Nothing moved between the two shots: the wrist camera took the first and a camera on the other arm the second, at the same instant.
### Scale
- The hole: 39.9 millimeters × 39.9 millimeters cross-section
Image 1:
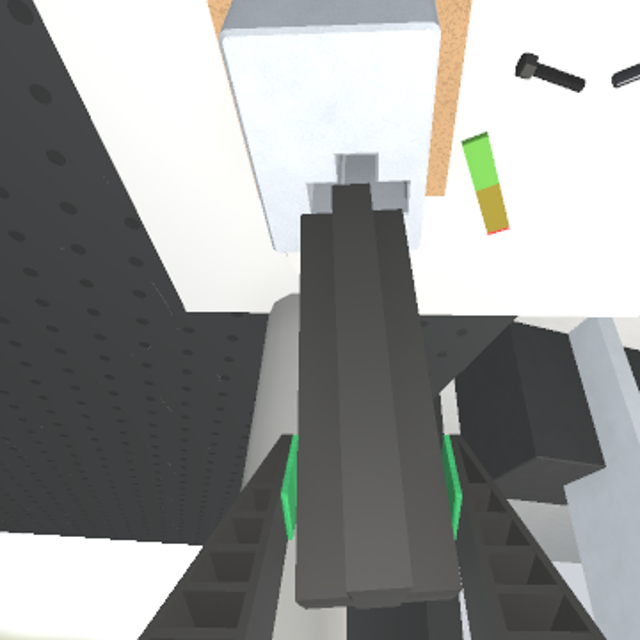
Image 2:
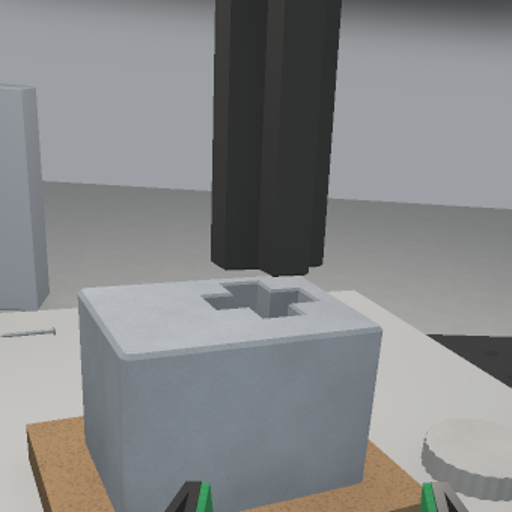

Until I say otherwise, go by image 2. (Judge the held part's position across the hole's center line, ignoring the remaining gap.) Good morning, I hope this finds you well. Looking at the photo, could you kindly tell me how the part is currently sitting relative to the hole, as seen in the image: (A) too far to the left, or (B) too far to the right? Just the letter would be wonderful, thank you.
B
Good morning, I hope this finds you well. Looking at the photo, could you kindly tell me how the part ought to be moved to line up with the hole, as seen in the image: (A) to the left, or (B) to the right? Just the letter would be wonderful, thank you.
A
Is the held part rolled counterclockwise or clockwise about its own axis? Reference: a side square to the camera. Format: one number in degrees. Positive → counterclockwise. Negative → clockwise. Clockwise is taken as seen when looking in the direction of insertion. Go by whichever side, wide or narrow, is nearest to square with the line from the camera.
+25
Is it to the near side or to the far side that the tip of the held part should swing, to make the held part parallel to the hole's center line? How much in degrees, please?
4° to the far side
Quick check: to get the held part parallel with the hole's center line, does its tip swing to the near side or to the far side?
far side
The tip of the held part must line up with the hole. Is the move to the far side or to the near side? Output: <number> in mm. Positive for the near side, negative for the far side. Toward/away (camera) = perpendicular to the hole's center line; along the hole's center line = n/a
-1.3
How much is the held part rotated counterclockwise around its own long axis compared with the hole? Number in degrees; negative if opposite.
-1
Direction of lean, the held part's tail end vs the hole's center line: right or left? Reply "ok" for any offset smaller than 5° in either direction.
ok
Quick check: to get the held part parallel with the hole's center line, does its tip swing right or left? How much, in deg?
1° left
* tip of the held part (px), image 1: (352, 223)
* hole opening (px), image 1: (357, 199)
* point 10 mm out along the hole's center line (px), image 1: (357, 216)
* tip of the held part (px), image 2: (267, 265)
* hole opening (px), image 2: (260, 298)
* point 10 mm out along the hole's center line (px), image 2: (262, 272)
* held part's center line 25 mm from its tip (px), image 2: (270, 194)
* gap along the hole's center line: 13.0 mm
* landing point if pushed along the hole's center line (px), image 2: (265, 299)
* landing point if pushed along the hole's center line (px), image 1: (352, 201)
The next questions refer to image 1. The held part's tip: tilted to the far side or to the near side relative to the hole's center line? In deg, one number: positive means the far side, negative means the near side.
-1
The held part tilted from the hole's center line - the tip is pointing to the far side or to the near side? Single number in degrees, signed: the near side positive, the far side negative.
+1
